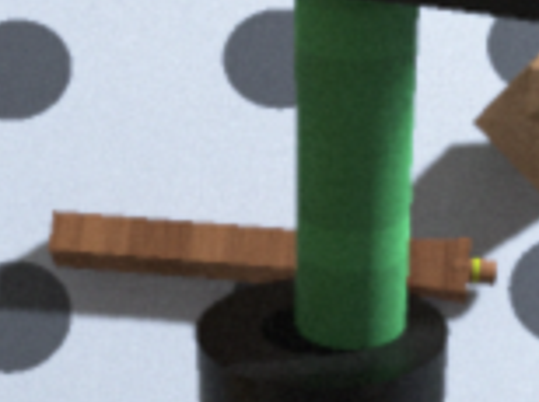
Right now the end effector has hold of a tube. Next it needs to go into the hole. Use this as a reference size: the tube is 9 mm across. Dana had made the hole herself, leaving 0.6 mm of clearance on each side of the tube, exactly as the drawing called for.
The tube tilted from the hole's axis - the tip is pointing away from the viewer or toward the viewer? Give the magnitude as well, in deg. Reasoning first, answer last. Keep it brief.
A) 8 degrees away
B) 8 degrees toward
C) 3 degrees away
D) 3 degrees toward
Tip at (350, 322)
20 mm back along its center line: (355, 84)
If it were straight, that would be at (353, 80)
The difference has a component of 3.5 px toward the viewer
At about 3.81 px/mm, that's 3.5 / 3.81 = 0.9 mm
Its back end leans asin(0.9 / 20) = 3° that way, so its tip points away from the viewer
Answer: C

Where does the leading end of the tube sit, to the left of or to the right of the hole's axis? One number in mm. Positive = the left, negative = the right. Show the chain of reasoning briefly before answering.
Tip at (350, 322), hole at (321, 327)
Gap along the axis ≈ 0.4 mm
Pushed straight in, it lands at (350, 326)
Its miss has a component of 28.5 px to the right
Scale that way ≈ 11.99 px/mm
Offset = 28.5 / 11.99 = 2.4 mm
Answer: -2.4

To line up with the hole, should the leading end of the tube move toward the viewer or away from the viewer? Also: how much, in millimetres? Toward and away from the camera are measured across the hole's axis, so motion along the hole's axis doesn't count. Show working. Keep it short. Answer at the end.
Tip at (350, 322), hole at (321, 327)
Gap along the axis ≈ 0.4 mm
Pushed straight in, it lands at (350, 326)
Its miss has a component of 1.8 px away from the viewer
Scale that way ≈ 5.25 px/mm
Offset = 1.8 / 5.25 = 0.3 mm
Answer: Toward, 0.3 mm

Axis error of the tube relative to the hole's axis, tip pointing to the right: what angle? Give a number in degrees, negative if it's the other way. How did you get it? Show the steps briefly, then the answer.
Tip at (350, 322)
20 mm back along its center line: (355, 84)
If it were straight, that would be at (353, 80)
The difference has a component of 1.8 px to the right
At about 13.35 px/mm, that's 1.8 / 13.35 = 0.1 mm
Its back end leans asin(0.1 / 20) = 0° that way
Answer: 0

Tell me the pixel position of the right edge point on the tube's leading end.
(404, 322)

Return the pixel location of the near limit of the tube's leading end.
(350, 348)

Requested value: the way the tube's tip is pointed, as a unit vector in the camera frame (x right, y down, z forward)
[-0.01, 0.81, 0.59]

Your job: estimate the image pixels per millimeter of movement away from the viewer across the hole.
5.3
